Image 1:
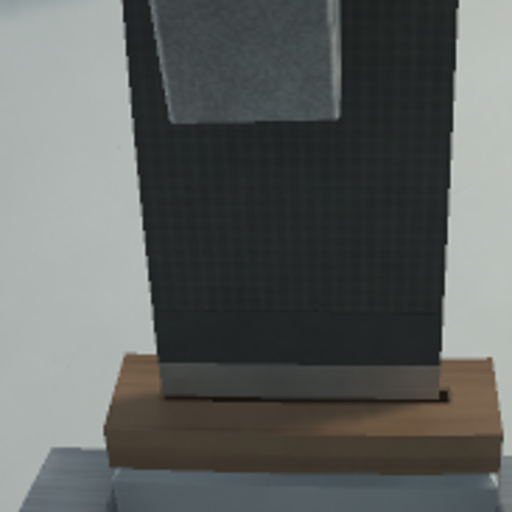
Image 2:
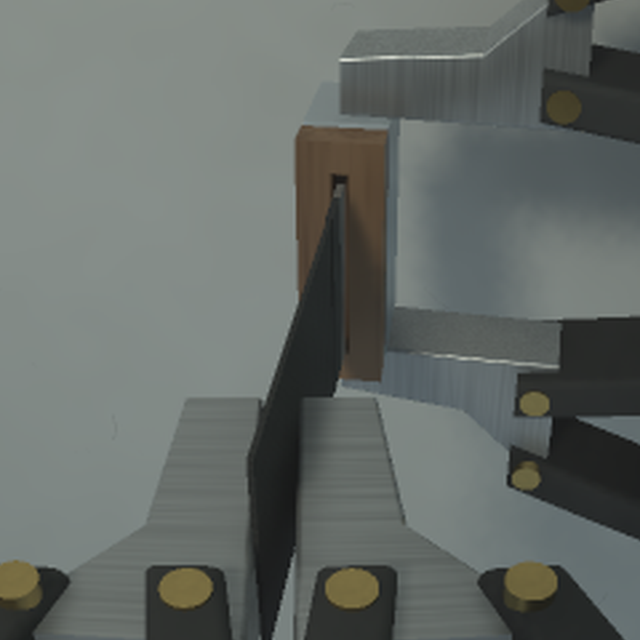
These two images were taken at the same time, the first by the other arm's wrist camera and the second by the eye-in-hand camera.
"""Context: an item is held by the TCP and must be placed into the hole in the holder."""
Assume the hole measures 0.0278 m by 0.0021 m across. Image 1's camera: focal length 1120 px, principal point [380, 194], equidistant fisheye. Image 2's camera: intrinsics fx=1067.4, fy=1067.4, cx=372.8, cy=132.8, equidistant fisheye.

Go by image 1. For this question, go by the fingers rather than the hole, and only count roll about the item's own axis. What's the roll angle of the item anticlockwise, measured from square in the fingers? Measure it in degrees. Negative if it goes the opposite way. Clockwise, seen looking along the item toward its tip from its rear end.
0

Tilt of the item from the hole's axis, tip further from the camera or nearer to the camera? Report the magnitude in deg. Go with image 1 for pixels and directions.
0°
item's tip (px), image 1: [299, 394]
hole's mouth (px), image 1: [304, 394]
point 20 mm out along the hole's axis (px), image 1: [299, 214]
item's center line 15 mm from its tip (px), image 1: [295, 262]
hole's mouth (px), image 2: [339, 268]
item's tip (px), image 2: [341, 271]
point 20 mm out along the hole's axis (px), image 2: [316, 350]
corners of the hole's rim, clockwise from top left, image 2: [331, 175], [347, 176], [347, 352], [332, 351]
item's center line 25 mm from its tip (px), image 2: [311, 378]
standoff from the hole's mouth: 0 mm
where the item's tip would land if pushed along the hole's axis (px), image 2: [341, 271]
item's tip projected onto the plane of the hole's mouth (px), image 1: [299, 395]
